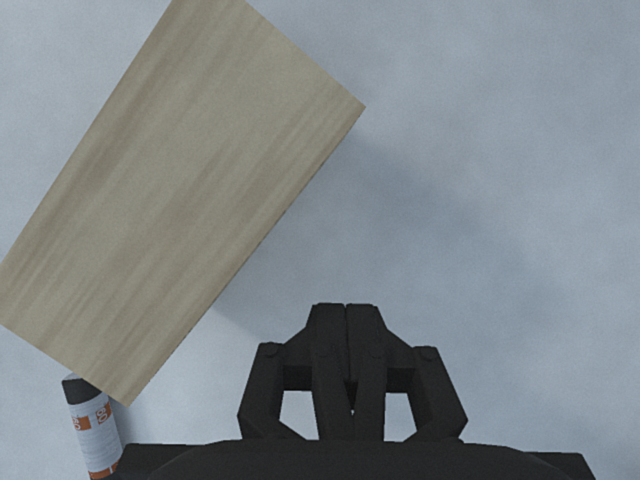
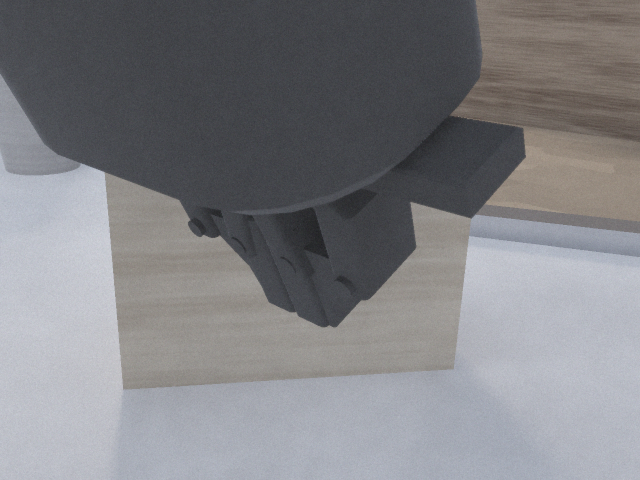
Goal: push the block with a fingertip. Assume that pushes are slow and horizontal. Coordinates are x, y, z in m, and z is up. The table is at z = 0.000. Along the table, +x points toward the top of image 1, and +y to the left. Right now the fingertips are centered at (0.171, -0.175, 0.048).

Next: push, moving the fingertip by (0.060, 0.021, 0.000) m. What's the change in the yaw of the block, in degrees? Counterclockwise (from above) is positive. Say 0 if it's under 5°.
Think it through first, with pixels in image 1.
The push goes from (343, 318) to (279, 142).
In image 1, it goes mostly up.
The center of mass is at (206, 200). Projected to the push's height, it's at (195, 203).
The push's line passes right of the center of mass.
Pushing up, right of the center of mass, turns it counterclockwise.
Answer: 29

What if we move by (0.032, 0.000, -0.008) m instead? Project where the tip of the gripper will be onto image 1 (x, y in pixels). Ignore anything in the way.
(343, 224)

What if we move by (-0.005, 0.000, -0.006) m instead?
(342, 323)

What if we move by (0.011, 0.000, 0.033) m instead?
(352, 334)

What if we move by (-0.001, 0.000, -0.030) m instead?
(338, 291)

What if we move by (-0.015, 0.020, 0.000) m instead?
(287, 357)

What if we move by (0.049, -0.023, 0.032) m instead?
(459, 177)
